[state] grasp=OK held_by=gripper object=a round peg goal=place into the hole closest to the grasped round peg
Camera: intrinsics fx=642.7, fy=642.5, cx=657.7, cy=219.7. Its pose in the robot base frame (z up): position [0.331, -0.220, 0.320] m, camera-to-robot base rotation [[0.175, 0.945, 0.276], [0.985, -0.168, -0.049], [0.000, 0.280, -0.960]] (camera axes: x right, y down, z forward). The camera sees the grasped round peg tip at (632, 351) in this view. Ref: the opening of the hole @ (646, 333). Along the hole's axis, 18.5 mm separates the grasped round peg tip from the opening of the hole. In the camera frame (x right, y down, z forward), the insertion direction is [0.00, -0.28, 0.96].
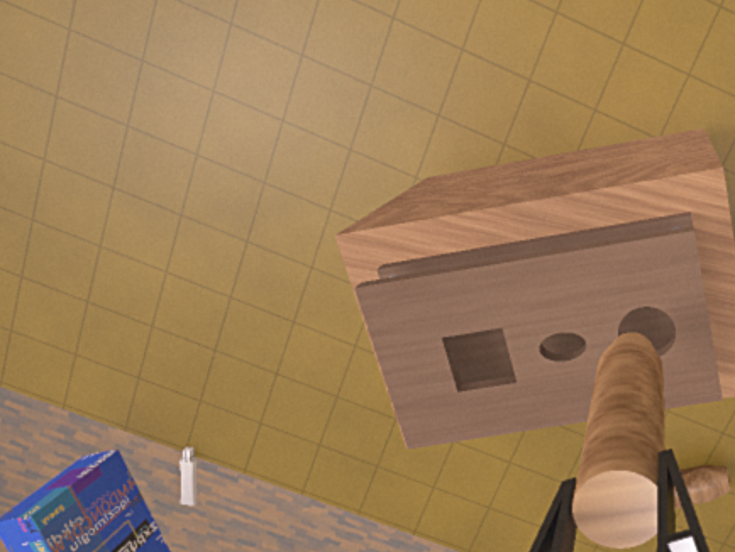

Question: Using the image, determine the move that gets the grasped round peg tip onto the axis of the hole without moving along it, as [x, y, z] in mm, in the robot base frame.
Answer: [3.5, 3.8, 0.0]
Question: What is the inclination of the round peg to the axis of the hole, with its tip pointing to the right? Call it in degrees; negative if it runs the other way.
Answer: 0
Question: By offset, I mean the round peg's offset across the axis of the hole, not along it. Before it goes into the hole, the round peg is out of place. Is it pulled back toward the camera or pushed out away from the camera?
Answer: Pulled back
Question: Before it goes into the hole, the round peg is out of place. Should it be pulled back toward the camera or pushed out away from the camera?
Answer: Pushed out
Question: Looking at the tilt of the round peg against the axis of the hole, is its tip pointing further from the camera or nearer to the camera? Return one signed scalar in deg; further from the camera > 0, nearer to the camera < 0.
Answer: 0
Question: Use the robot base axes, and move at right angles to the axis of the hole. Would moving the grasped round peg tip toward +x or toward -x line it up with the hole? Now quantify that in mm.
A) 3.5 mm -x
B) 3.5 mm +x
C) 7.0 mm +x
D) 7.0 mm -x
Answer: B
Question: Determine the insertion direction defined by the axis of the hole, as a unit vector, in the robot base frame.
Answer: [0.00, 0.00, -1.00]
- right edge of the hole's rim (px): (675, 335)
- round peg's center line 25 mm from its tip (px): (628, 395)
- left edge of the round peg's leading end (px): (610, 350)
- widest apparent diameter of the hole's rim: 58 px
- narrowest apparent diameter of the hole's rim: 52 px
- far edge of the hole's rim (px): (645, 359)
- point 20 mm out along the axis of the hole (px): (645, 362)
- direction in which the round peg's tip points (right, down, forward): [0.00, -0.28, 0.96]
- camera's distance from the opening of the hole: 22.2 cm
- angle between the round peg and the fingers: 0°
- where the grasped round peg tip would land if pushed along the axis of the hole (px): (634, 325)
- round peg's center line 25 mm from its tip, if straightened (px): (628, 395)
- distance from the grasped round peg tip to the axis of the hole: 5.1 mm
